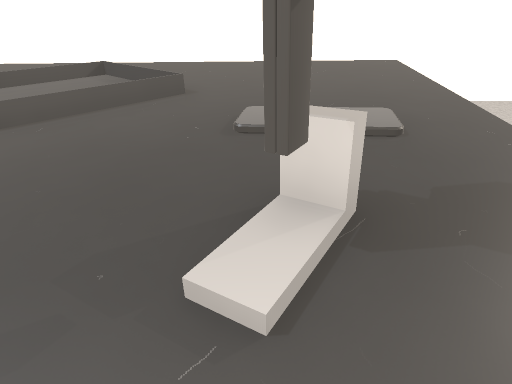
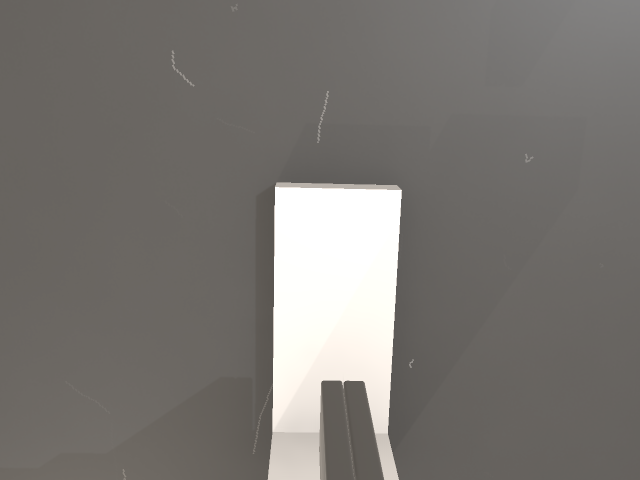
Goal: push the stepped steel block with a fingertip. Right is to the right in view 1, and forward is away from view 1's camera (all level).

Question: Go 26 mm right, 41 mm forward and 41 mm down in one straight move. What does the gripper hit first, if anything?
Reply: The stepped steel block
